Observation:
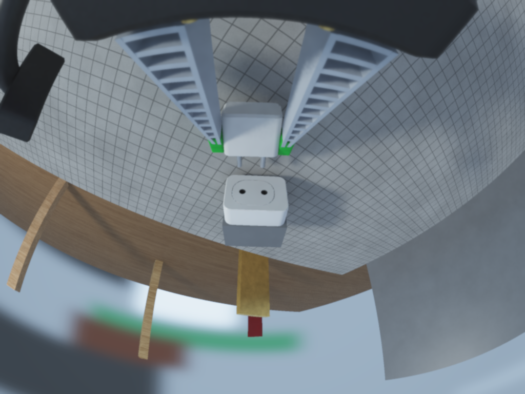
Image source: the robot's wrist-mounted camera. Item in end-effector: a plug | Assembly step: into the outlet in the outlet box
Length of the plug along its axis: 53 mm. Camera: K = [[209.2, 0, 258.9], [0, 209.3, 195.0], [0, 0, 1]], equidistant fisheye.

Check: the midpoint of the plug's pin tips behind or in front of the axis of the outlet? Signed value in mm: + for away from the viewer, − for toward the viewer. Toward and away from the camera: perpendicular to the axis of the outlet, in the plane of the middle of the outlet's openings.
8.8
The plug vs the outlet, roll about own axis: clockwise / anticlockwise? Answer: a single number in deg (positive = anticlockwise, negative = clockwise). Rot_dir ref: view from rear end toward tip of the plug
0
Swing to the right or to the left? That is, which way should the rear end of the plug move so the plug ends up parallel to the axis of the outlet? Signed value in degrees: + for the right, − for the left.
1
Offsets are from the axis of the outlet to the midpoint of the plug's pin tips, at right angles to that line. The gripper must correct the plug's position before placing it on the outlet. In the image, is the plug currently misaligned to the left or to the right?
To the left
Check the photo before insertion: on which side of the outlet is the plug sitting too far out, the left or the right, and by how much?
The left, 3.2 mm
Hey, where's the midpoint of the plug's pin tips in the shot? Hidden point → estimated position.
(250, 166)
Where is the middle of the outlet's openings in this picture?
(253, 192)
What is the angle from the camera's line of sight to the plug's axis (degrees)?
47°
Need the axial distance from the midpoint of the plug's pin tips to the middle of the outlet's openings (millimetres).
21.7 mm
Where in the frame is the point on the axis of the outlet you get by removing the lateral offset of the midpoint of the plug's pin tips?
(254, 173)
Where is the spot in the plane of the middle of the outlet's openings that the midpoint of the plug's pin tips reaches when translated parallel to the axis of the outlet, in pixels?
(250, 184)
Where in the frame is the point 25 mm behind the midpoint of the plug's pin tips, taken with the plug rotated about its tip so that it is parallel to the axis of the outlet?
(252, 141)
